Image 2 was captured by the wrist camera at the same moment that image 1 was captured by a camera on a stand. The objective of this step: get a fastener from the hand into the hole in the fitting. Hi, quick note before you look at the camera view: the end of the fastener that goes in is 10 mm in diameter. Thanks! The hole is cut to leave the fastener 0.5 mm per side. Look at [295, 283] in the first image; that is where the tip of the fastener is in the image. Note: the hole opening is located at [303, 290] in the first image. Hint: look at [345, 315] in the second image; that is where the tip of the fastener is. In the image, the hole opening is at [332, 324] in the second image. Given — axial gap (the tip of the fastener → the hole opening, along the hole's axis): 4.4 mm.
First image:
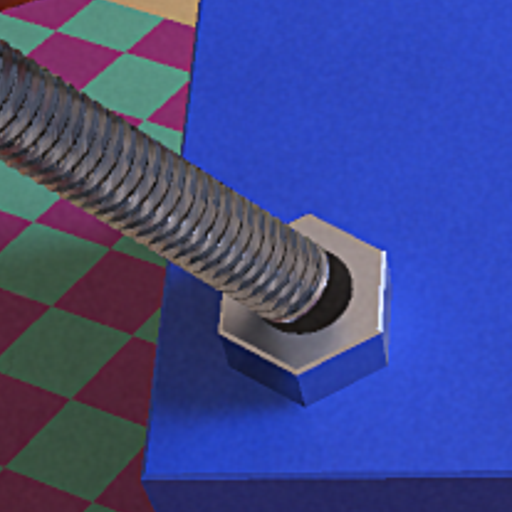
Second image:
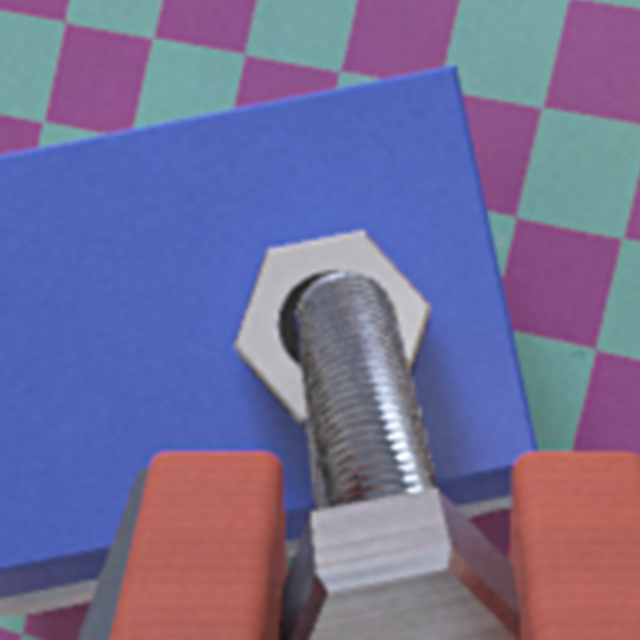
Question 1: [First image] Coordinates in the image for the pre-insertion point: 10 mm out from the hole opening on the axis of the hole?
[292, 247]
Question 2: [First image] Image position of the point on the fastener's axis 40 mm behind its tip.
[22, 114]
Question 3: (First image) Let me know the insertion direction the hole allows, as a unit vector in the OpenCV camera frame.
[-0.05, 0.53, 0.84]
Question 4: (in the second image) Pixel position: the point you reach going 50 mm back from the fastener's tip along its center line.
[390, 576]
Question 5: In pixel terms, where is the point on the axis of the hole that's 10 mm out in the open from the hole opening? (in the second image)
[328, 306]
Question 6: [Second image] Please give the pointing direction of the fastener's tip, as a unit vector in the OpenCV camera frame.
[-0.09, -0.48, 0.87]
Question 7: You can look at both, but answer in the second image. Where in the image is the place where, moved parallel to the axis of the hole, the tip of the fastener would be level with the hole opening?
[347, 323]
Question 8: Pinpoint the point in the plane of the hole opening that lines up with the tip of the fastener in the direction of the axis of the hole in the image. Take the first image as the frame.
[300, 302]
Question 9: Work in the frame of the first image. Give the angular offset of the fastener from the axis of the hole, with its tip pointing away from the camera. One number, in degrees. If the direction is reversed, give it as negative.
-11
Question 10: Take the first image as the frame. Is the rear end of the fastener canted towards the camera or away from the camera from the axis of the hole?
away
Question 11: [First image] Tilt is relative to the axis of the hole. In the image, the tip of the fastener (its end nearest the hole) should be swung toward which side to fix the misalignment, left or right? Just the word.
left
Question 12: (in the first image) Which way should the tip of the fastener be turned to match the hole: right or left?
Left
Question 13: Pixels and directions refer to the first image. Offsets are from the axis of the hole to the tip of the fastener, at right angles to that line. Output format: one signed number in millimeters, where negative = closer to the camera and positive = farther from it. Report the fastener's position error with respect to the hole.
-1
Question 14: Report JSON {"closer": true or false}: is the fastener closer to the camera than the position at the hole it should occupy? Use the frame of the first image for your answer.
{"closer": true}
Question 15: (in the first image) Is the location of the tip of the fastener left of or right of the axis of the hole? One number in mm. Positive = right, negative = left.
-1
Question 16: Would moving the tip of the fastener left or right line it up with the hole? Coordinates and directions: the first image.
right
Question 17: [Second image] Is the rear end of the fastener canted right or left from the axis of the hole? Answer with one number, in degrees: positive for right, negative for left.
5
